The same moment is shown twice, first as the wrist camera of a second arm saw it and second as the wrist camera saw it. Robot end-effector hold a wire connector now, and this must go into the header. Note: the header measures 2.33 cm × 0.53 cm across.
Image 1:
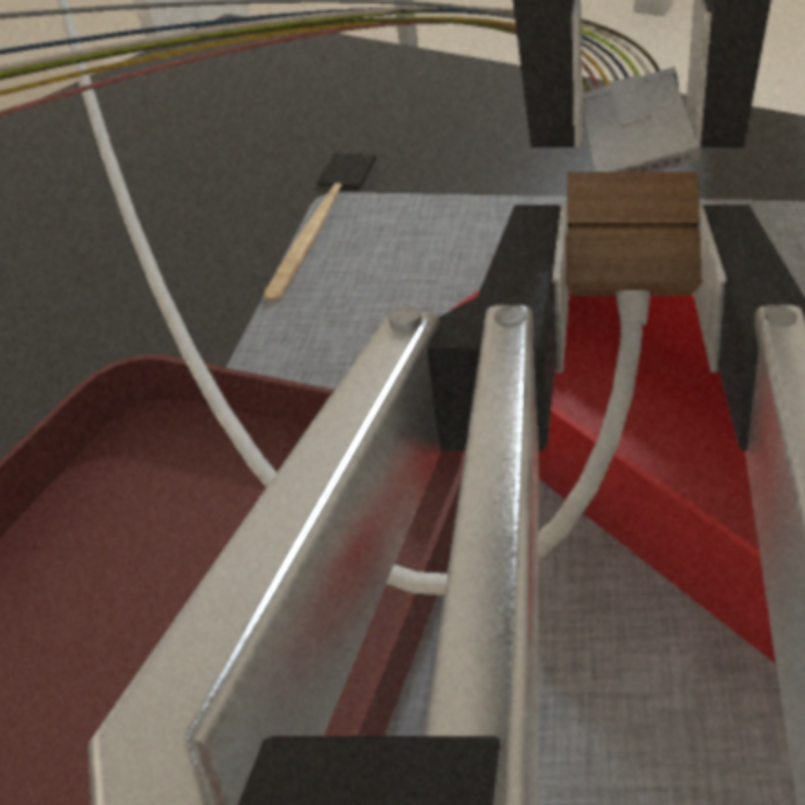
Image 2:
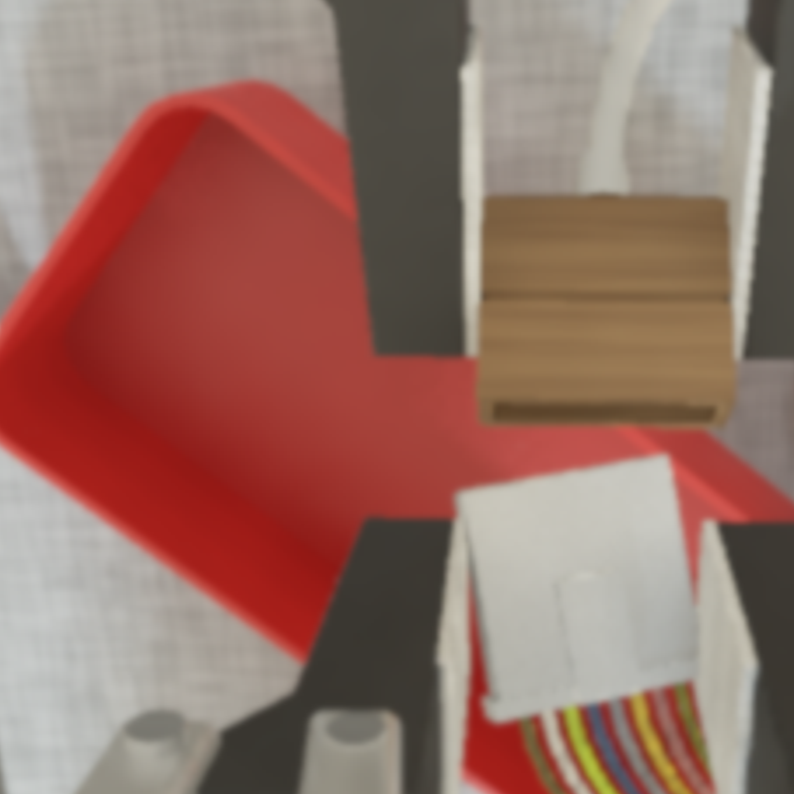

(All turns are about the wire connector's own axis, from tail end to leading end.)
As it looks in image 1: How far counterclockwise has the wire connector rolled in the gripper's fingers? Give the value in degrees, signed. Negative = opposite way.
12
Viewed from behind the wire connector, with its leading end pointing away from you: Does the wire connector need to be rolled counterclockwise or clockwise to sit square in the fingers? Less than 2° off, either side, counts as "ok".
Counterclockwise
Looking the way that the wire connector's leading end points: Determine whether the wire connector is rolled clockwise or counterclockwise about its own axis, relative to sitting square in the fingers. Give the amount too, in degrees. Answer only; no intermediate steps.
12° clockwise
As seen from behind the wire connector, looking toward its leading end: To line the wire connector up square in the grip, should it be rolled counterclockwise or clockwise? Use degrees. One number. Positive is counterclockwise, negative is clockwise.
12
